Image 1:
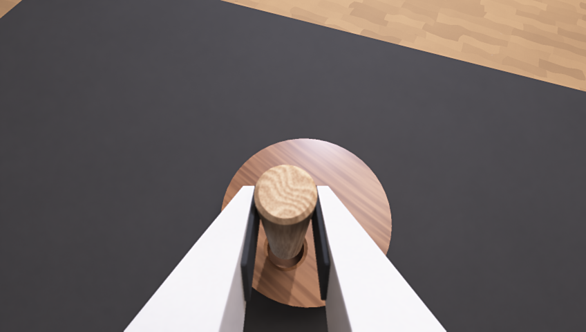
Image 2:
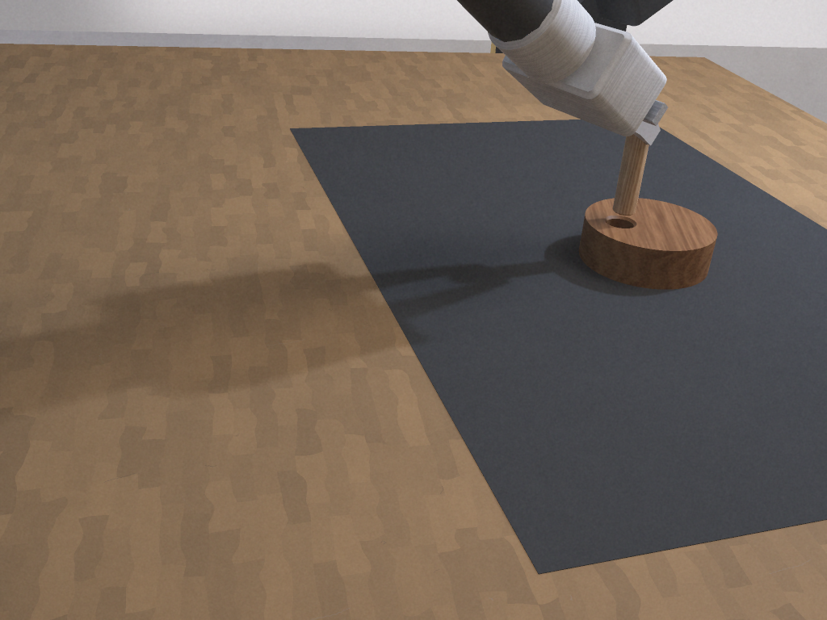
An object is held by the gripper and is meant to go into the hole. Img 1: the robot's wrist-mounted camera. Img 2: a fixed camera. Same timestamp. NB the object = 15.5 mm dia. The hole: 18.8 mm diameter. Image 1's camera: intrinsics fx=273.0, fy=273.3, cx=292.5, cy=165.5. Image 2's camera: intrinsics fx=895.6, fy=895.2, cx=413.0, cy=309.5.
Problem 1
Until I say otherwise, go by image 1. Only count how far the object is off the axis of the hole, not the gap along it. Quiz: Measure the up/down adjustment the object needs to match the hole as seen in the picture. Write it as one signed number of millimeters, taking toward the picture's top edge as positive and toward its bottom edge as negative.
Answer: -1.2 mm
